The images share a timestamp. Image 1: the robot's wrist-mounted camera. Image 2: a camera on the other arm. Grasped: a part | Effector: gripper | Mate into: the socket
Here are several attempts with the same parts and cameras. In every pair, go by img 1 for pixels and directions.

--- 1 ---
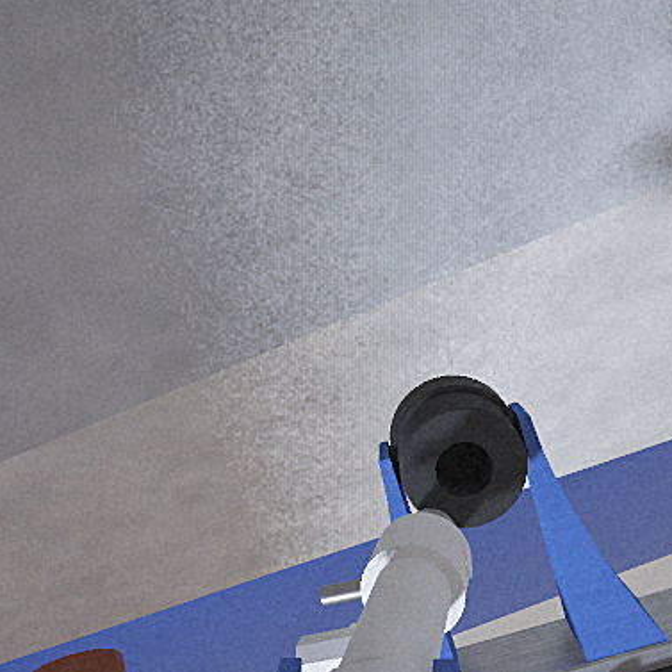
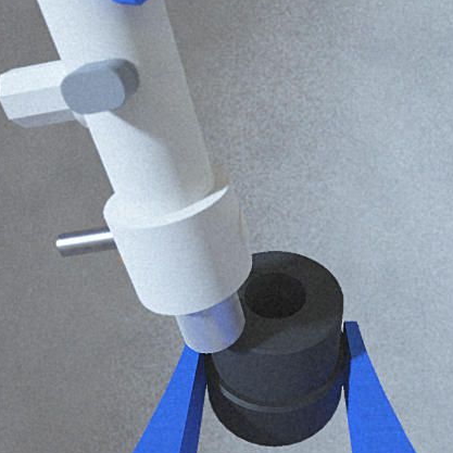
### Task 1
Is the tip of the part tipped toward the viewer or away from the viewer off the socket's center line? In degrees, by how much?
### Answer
3° away
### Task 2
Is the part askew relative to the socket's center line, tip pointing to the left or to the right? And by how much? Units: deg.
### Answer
11° right
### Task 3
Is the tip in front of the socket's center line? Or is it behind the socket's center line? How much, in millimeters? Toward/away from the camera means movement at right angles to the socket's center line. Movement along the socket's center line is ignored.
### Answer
10 mm behind
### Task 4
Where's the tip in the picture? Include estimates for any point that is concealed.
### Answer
(431, 531)
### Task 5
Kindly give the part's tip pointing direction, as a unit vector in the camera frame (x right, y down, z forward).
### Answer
[0.18, -0.26, 0.95]

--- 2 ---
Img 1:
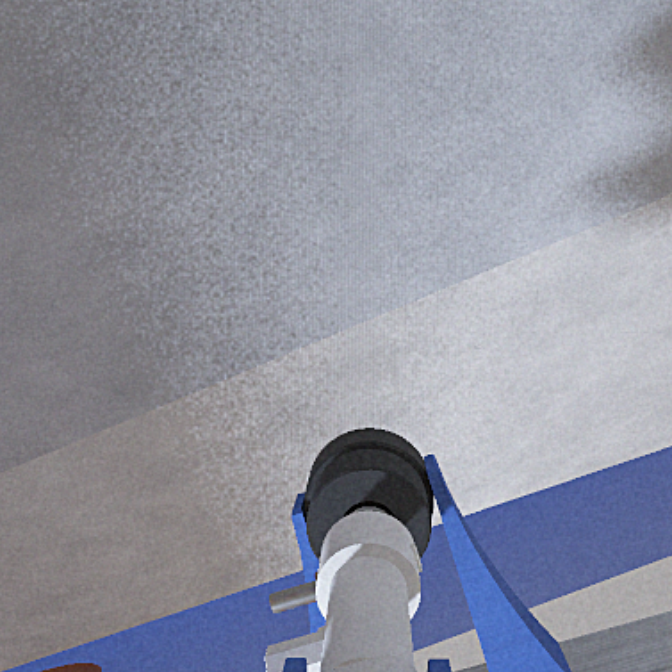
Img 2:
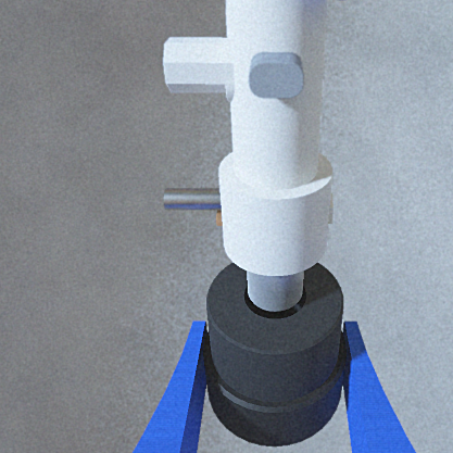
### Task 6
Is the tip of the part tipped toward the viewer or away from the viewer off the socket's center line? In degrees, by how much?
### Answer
0°
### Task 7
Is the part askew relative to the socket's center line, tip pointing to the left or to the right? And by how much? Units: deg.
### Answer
0°
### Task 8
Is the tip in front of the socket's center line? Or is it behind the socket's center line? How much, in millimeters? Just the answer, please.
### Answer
0 mm
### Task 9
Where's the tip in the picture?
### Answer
(369, 529)
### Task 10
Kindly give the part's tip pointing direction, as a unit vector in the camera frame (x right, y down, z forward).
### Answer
[-0.01, -0.26, 0.97]

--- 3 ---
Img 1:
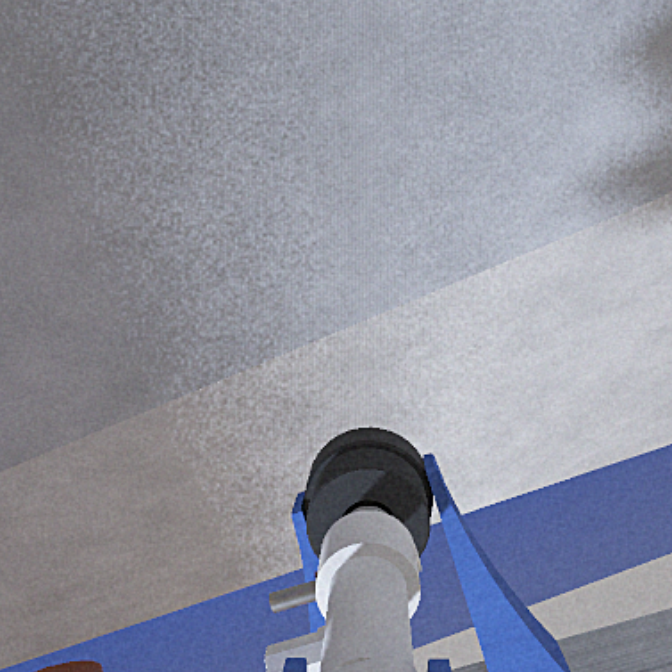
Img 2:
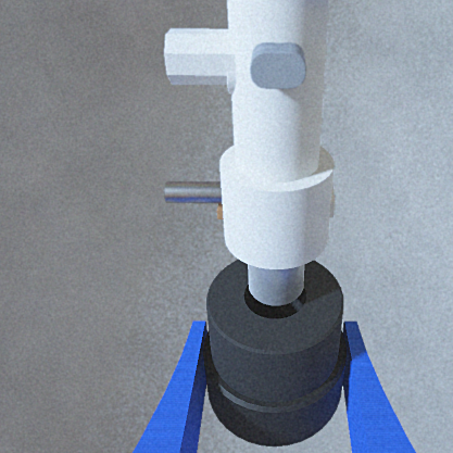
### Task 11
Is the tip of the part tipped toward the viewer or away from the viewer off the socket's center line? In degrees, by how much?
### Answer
0°
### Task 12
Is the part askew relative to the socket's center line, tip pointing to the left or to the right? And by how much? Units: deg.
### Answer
0°
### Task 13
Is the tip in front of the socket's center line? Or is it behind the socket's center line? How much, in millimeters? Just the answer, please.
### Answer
0 mm
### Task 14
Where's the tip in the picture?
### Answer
(368, 528)
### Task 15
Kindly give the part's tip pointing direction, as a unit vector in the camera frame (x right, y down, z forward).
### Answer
[-0.02, -0.26, 0.96]
